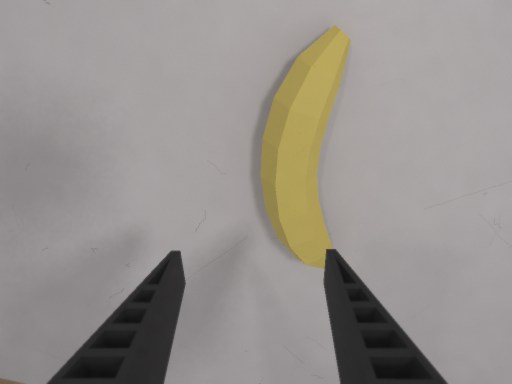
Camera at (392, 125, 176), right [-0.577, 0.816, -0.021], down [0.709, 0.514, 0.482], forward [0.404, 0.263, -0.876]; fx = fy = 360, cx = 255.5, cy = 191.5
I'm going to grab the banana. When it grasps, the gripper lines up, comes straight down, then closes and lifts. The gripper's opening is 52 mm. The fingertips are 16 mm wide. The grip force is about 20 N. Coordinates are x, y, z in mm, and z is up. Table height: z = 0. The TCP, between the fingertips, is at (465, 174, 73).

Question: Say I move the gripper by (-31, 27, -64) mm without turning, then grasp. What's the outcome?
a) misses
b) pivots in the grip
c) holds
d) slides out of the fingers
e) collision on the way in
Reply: e

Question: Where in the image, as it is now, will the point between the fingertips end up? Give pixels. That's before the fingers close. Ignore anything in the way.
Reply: (334, 168)

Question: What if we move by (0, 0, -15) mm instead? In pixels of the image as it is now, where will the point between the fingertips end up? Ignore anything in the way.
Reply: (254, 242)

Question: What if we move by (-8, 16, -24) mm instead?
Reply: (295, 234)
